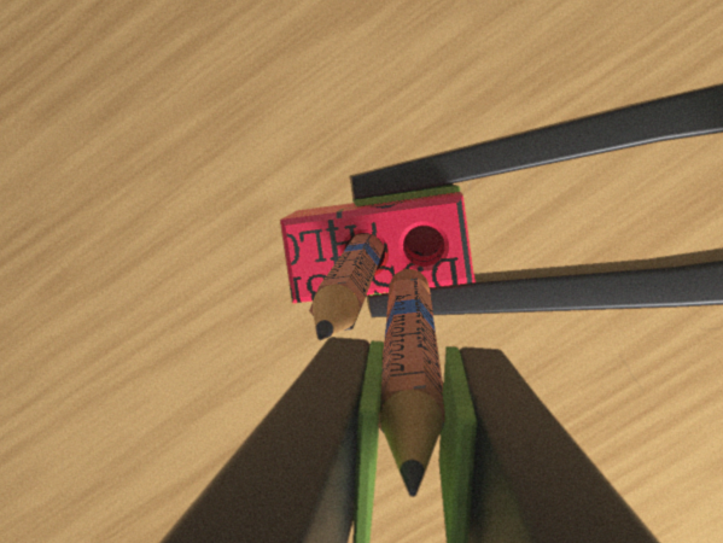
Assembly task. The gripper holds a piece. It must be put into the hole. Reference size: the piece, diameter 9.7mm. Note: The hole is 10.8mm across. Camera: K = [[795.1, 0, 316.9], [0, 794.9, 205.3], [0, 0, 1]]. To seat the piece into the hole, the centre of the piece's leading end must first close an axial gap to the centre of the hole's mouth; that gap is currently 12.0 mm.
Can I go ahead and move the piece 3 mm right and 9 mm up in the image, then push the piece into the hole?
Yes. It's already straight, so go ahead.

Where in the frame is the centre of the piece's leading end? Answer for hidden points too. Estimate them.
[409, 287]

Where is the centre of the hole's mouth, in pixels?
[423, 246]

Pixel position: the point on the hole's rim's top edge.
[424, 225]

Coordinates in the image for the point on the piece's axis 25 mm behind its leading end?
[409, 311]

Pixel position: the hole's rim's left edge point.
[402, 246]

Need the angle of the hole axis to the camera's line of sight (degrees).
7

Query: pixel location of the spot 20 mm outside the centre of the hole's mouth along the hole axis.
[423, 257]

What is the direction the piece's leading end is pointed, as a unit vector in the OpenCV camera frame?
[0.11, -0.10, 0.99]

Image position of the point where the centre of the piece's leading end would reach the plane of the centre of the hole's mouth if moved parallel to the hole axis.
[409, 279]
